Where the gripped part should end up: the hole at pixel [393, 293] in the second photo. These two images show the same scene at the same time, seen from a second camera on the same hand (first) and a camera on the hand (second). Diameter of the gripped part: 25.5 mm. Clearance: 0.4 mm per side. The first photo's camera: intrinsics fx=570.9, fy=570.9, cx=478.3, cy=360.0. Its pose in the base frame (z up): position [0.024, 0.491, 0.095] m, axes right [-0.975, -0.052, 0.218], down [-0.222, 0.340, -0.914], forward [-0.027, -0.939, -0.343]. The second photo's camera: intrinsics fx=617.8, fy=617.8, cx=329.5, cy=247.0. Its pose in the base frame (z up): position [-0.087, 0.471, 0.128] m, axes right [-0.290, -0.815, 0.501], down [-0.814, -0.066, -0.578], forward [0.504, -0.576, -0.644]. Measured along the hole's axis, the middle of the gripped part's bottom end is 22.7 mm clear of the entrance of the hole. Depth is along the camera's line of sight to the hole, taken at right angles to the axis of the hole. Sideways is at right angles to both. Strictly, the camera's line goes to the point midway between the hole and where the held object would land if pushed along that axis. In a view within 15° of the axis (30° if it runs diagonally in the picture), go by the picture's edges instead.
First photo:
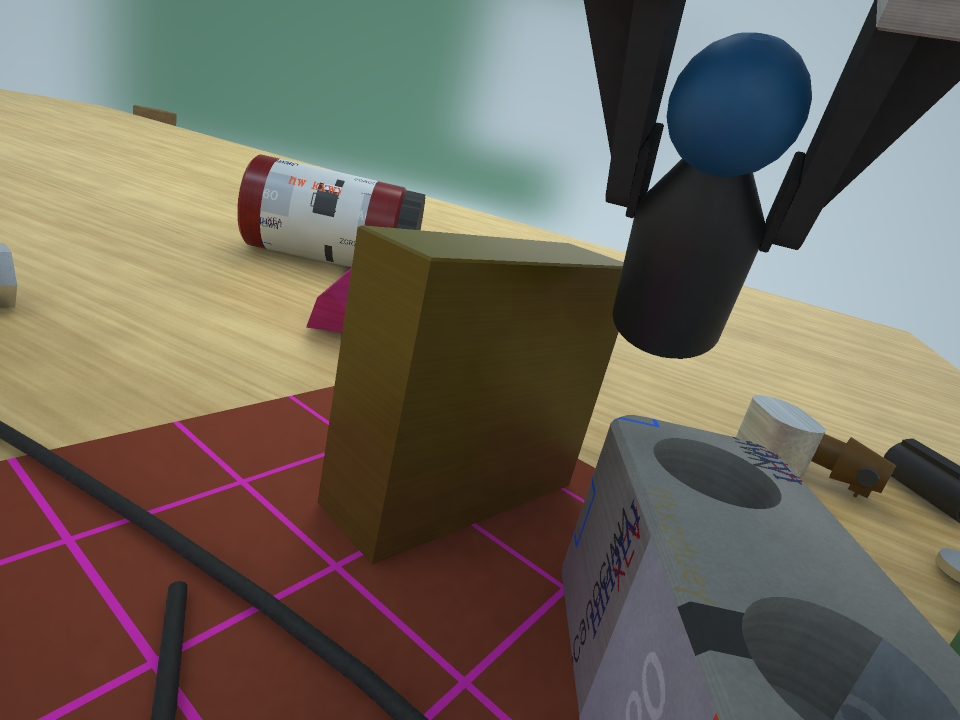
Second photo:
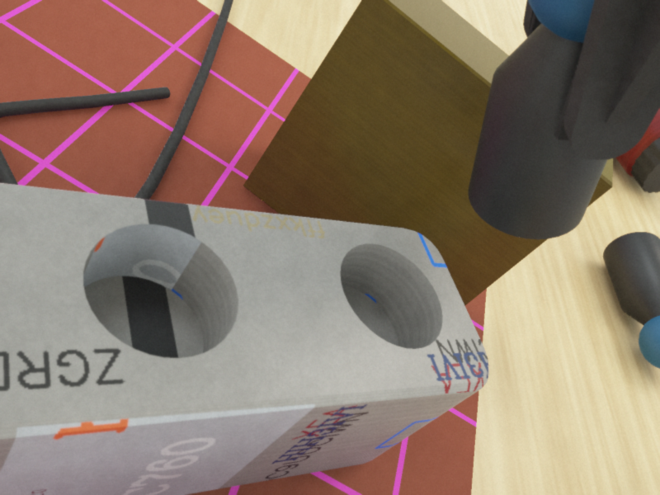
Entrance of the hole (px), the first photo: (715, 470)
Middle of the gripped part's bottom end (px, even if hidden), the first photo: (665, 320)
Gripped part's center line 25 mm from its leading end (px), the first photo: (694, 234)
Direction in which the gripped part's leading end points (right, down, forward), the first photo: [0.01, 0.67, 0.74]
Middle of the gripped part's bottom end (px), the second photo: (525, 199)
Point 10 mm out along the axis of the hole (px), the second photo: (421, 267)
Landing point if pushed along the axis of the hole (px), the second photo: (460, 257)
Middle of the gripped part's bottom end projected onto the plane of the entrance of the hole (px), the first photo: (636, 404)
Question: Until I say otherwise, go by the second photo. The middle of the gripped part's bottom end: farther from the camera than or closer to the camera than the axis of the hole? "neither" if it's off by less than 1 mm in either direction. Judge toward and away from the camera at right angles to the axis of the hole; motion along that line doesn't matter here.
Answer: Farther
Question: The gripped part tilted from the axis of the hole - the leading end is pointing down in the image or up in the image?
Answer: Down
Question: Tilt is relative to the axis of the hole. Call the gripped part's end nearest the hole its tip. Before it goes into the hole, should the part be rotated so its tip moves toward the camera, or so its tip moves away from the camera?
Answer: It should be rotated so its tip moves toward the camera.
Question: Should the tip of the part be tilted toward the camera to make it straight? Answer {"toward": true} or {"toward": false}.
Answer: {"toward": true}
